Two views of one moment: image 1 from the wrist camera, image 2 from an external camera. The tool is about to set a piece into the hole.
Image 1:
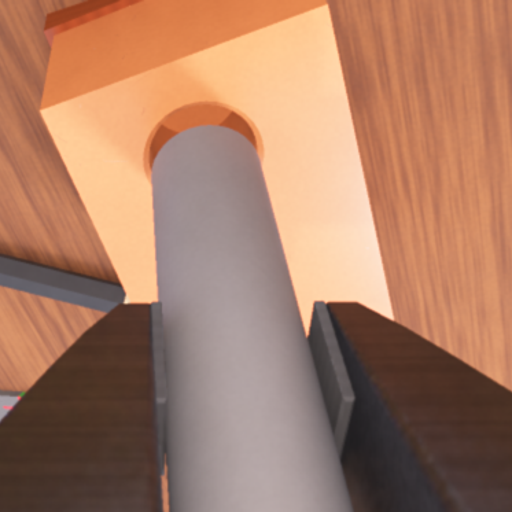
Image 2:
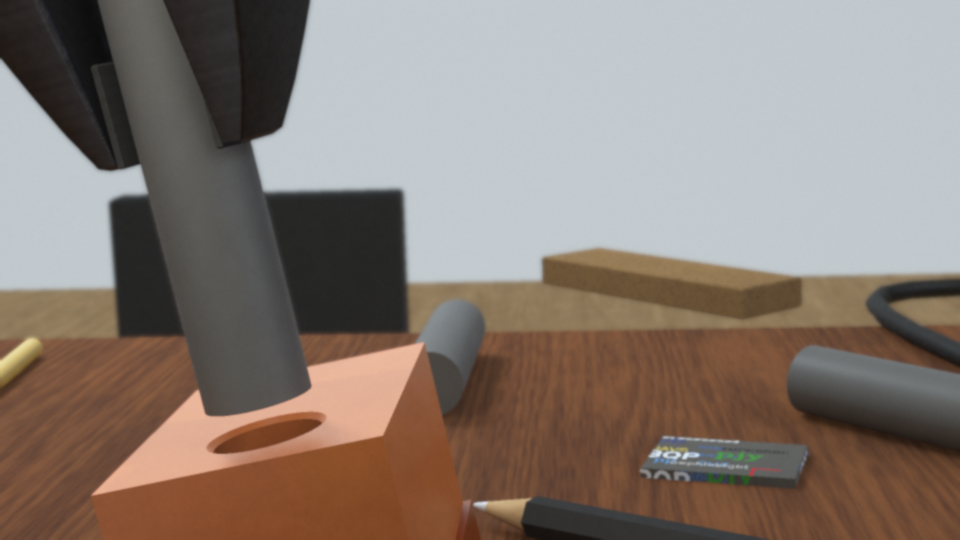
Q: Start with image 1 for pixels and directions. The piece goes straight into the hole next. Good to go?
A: Yes. It's lined up and straight, so slide it straight in.

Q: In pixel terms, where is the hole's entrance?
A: (203, 158)

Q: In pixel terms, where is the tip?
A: (206, 176)

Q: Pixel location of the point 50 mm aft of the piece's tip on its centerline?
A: (244, 424)

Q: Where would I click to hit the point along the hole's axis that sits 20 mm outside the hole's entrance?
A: (214, 229)

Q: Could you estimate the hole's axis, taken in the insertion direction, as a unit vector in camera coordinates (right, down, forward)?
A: [0.00, -0.65, 0.76]

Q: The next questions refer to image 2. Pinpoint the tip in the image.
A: (258, 398)

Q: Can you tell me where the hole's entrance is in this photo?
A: (266, 432)

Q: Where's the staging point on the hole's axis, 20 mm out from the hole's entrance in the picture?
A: (233, 305)

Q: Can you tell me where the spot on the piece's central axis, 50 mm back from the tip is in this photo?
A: (175, 71)

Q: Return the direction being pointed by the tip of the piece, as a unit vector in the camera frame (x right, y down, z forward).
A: [0.22, 0.97, 0.14]

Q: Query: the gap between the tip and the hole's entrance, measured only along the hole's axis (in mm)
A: 5.2 mm

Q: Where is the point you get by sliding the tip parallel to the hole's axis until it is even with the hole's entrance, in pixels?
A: (267, 431)

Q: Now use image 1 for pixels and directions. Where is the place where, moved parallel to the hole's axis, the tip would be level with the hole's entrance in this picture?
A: (203, 159)
